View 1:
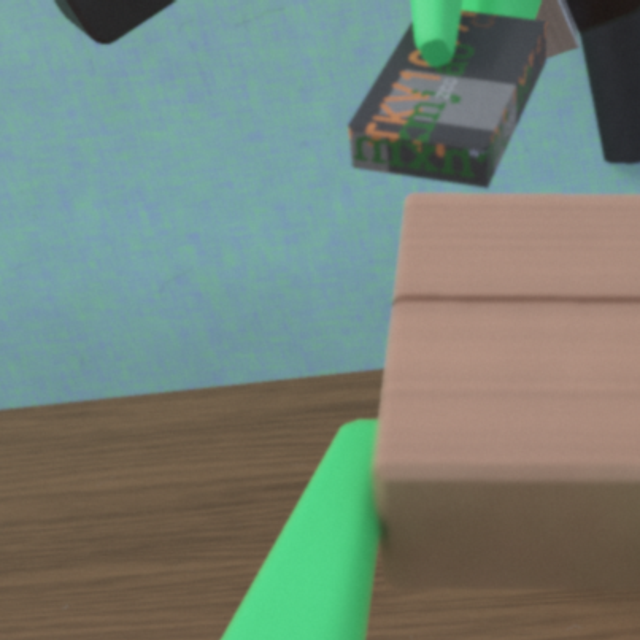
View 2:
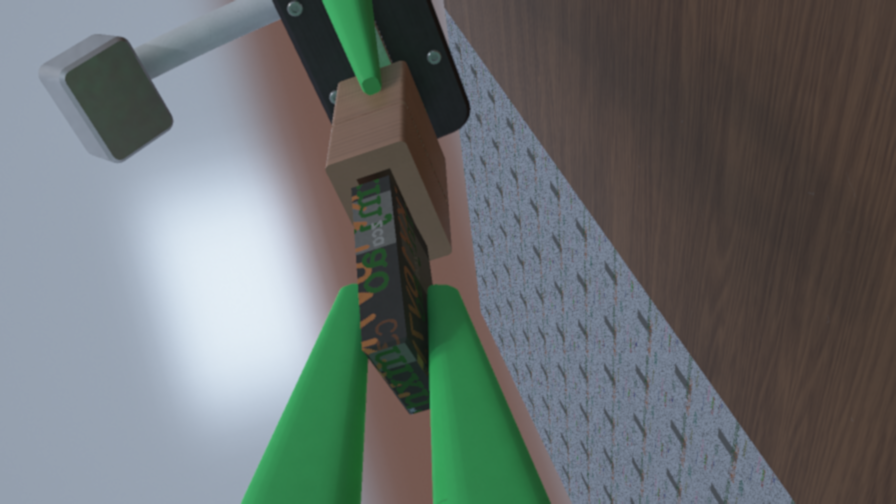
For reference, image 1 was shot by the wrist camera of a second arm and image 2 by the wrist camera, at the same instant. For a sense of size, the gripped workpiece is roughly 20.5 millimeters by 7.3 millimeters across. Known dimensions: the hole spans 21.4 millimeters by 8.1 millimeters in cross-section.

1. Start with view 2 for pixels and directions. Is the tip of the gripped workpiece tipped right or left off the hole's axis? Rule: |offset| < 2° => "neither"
left
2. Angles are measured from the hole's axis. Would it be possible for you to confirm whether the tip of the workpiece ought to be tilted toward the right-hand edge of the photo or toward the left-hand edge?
It ought to be tilted toward the right-hand edge.
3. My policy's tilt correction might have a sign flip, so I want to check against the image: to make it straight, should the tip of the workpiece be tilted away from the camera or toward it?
The tip should be tilted away from the camera.
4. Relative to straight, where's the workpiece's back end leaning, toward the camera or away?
It's leaning away from the camera.
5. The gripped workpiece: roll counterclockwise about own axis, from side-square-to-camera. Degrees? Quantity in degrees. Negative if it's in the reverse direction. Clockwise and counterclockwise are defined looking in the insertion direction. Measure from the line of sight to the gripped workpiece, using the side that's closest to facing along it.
17.1
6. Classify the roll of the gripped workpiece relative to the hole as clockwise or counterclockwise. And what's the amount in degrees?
0.2° counterclockwise
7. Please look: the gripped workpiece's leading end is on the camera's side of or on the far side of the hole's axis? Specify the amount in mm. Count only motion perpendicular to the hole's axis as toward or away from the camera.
19 mm to the camera's side
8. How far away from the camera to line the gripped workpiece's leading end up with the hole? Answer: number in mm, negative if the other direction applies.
19
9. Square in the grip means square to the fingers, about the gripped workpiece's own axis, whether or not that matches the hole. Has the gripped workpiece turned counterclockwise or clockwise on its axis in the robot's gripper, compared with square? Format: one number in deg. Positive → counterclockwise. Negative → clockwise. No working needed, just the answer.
21.5
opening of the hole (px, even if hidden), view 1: x=540, y=257
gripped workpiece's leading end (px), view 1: x=417, y=159
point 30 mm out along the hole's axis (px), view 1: x=541, y=122
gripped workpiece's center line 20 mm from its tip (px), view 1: x=455, y=86
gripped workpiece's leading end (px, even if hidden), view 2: x=390, y=216
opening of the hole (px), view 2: x=390, y=211
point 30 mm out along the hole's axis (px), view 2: x=388, y=291
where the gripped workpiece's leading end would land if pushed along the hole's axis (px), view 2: x=392, y=136
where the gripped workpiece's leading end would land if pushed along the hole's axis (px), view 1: x=400, y=303
